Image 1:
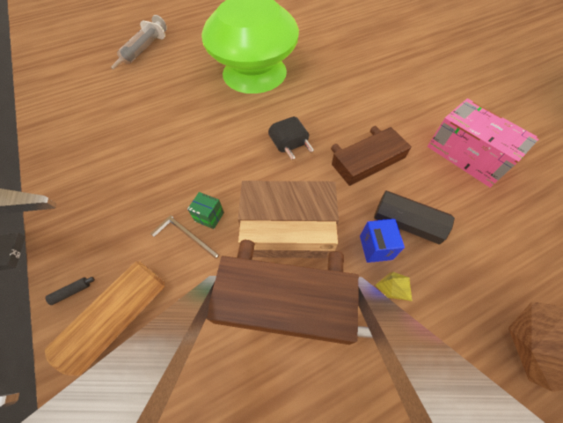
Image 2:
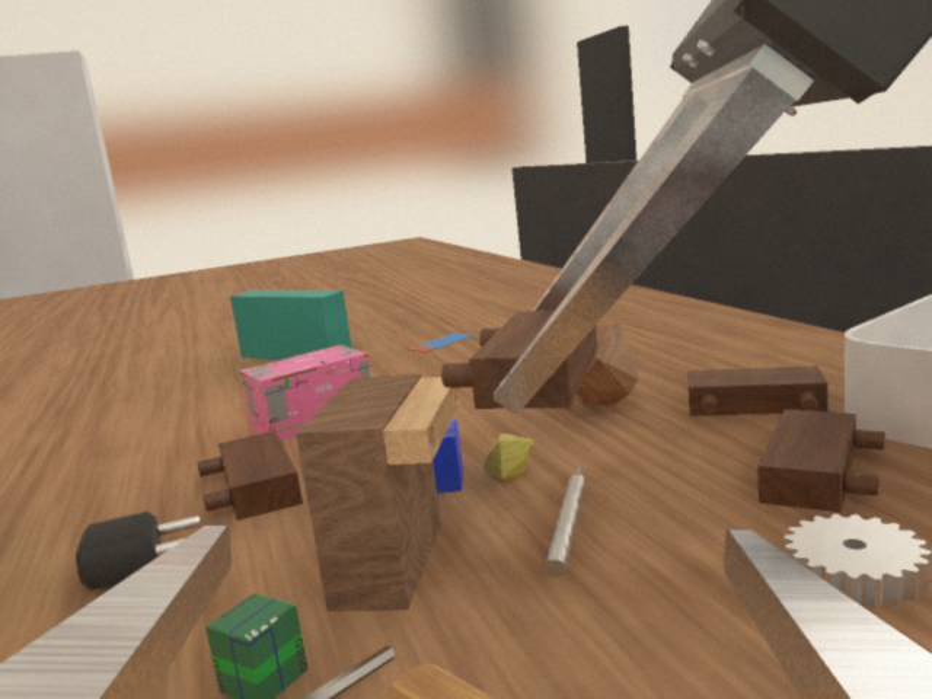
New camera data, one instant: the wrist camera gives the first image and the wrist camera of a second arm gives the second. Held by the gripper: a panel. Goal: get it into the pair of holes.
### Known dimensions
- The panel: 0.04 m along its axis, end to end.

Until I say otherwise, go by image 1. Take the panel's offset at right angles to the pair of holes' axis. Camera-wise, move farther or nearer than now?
Farther
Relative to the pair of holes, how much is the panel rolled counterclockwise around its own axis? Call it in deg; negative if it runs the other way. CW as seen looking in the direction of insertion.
0
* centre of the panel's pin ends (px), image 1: (291, 247)
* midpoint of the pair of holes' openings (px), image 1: (287, 246)
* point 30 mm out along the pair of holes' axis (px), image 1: (287, 299)
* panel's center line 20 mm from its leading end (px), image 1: (286, 287)
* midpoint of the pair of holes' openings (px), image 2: (445, 415)
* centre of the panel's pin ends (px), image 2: (464, 356)
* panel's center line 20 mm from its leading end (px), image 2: (523, 354)
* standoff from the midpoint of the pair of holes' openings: 8.7 mm
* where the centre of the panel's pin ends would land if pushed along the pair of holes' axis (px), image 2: (439, 357)
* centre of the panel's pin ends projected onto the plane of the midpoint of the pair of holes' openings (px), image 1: (291, 232)
